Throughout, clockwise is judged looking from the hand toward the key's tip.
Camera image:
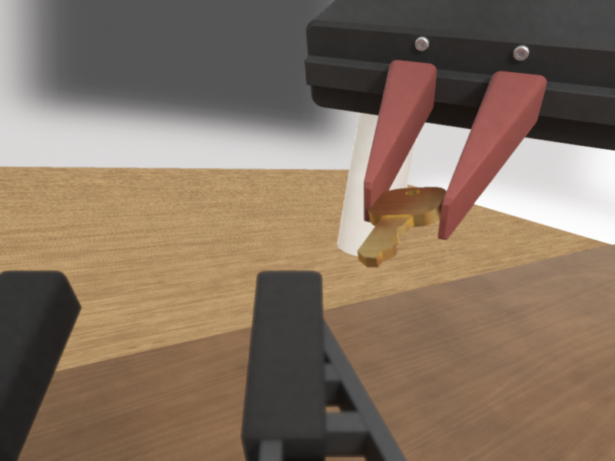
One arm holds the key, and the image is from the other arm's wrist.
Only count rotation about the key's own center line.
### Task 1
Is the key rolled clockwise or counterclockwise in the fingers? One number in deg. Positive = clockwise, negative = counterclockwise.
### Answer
15
